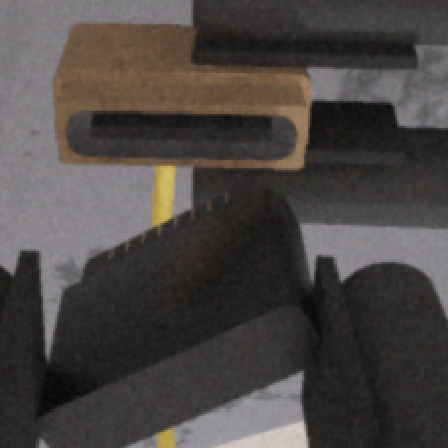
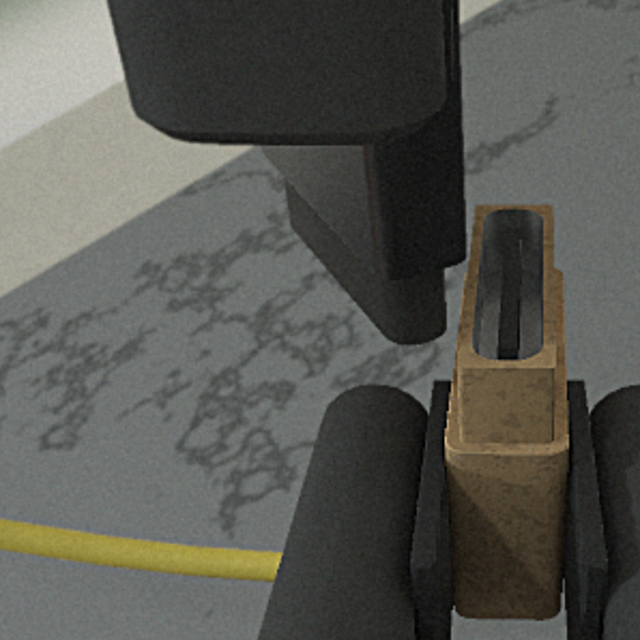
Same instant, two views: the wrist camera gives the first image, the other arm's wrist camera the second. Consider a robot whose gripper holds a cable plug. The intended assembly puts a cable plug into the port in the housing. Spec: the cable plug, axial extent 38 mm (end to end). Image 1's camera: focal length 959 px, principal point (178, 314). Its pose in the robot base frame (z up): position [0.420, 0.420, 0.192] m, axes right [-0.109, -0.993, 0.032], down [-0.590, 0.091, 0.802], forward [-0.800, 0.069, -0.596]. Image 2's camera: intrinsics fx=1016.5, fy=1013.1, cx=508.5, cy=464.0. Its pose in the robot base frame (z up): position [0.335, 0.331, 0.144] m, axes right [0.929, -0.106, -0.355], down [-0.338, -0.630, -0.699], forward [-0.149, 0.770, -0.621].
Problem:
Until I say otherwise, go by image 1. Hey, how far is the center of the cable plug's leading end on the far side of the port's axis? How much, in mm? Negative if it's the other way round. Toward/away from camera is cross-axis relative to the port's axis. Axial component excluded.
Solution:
15.9
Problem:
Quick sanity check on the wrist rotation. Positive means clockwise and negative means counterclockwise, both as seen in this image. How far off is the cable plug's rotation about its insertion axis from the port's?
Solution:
-30°
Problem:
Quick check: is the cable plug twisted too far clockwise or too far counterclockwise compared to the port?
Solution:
counterclockwise
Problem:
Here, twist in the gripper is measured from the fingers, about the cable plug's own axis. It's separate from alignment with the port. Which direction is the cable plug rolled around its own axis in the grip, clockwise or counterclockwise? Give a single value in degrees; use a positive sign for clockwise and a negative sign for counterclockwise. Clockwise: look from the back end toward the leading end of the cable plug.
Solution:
-30
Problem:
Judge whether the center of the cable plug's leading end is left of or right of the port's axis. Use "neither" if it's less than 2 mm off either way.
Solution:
neither
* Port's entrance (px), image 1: (181, 136)
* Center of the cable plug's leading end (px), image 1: (178, 236)
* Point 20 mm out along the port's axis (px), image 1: (180, 198)
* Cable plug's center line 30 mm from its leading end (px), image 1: (176, 350)
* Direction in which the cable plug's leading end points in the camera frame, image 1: [0.01, -0.54, 0.84]
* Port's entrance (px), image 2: (510, 275)
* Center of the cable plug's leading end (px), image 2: (362, 272)
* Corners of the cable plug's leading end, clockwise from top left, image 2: (284, 220), (336, 209), (456, 335), (396, 352)
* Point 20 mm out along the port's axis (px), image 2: (510, 87)
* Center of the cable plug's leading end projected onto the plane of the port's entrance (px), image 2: (362, 274)
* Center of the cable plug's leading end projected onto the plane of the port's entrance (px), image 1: (178, 235)
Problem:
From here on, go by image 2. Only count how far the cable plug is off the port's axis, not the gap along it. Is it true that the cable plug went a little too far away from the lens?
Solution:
Yes
